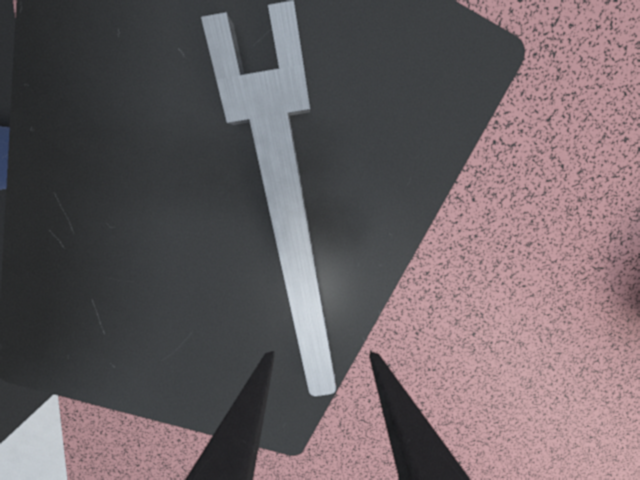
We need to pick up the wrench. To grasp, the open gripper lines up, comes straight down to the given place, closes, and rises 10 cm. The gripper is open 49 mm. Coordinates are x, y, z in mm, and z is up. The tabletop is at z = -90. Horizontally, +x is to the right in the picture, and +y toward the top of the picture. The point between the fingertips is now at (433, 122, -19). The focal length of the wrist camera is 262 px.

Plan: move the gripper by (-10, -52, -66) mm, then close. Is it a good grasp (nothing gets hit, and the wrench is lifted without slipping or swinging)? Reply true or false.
false

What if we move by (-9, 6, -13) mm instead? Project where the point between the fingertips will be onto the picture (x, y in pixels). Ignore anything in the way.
(304, 328)

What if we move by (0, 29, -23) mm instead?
(321, 284)

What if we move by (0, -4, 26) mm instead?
(324, 406)

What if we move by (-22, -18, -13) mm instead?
(283, 364)

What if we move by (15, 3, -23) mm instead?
(345, 322)

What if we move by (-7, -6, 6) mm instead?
(308, 372)
